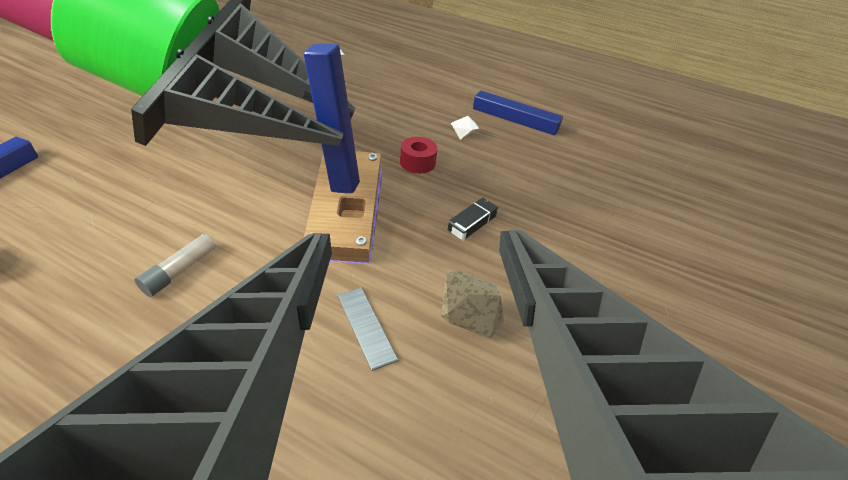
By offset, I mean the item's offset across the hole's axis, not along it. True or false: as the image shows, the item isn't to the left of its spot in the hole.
False
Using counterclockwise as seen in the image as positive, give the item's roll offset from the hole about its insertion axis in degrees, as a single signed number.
-10
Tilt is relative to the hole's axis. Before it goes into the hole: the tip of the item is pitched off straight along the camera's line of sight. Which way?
Toward the lens
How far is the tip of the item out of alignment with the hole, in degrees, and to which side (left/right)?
5 degrees, right
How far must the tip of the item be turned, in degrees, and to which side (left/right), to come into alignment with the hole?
5 degrees, left
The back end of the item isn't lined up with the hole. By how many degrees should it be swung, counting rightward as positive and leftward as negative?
+5°
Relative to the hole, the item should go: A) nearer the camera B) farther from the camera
B
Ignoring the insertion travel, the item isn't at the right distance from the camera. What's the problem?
It's too close to the camera.
